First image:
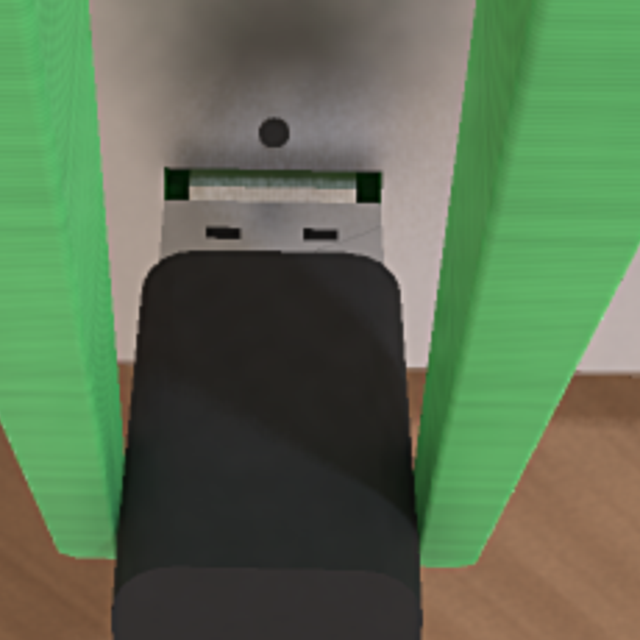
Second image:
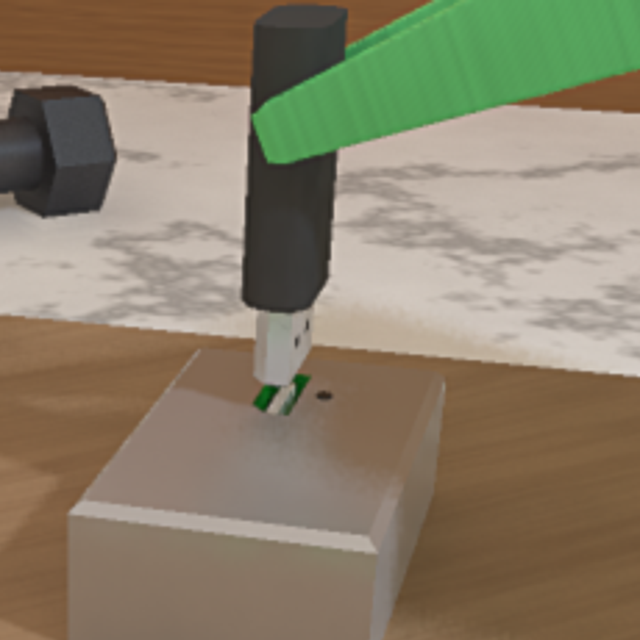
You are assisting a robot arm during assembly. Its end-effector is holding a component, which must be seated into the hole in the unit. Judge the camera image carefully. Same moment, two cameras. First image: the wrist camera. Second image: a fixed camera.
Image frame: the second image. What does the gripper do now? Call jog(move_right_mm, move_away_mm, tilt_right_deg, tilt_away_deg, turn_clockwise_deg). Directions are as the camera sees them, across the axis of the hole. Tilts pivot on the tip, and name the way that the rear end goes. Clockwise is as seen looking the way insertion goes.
jog(0.1, 0.0, 0, 0, 0)
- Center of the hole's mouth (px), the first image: (272, 202)
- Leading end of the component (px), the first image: (271, 229)
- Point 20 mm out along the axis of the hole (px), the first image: (268, 373)
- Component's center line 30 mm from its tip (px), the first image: (267, 513)
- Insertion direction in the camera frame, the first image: [0.04, -0.65, 0.76]
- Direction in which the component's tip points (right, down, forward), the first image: [0.03, -0.65, 0.76]
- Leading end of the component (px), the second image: (281, 366)
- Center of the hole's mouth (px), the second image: (280, 392)
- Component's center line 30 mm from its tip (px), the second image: (296, 107)
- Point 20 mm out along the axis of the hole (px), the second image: (290, 226)
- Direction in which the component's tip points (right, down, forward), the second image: [0.00, 0.87, 0.49]
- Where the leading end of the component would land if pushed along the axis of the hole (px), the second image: (279, 392)
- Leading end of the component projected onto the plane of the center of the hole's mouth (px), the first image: (272, 204)
